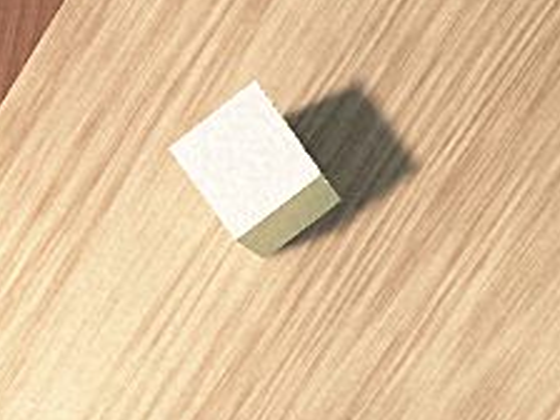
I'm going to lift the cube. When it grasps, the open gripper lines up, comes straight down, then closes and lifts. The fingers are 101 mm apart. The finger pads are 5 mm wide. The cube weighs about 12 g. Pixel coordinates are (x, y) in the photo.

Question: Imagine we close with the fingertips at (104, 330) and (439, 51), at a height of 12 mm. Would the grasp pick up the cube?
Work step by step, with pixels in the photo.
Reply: Way in: clear.
The fingers overlap it by 12 mm from their tips.
Width at the pads: 23 mm
Once gripped, the pads press on it head-on.
Weight: about 12 g
Center of mass: (259, 175), 4 mm horizontally from the middle of where it's gripped
The pads can hold that.
Answer: Yes.
